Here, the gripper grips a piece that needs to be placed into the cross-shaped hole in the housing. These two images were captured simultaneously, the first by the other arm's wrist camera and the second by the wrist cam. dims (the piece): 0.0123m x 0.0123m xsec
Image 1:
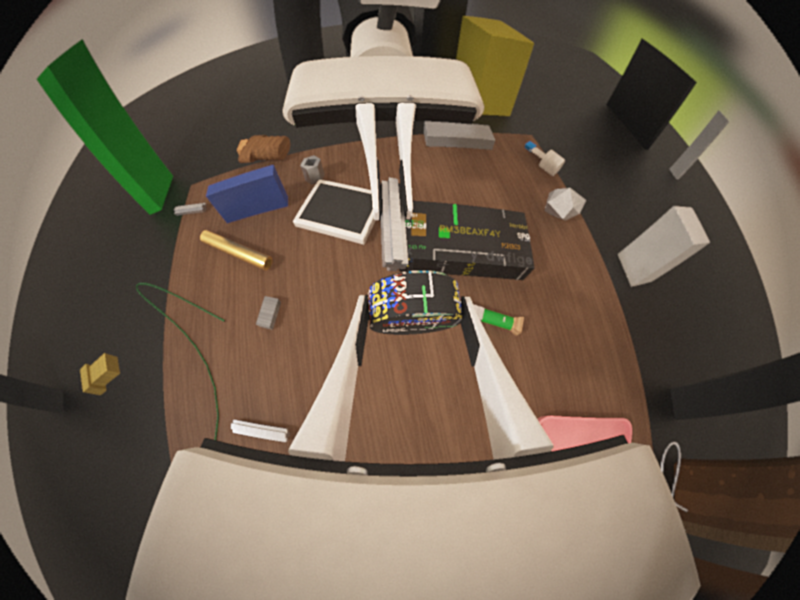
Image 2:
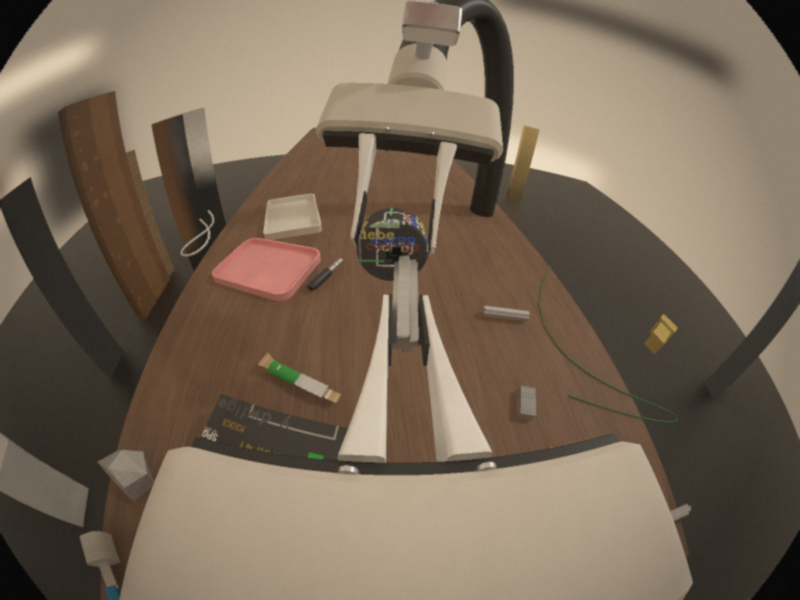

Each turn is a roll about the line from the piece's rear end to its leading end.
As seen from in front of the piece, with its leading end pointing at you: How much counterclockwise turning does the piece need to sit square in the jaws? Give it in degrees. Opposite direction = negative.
13
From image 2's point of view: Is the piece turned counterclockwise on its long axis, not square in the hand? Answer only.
Yes
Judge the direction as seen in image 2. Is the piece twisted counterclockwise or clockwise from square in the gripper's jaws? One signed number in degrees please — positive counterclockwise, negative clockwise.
13
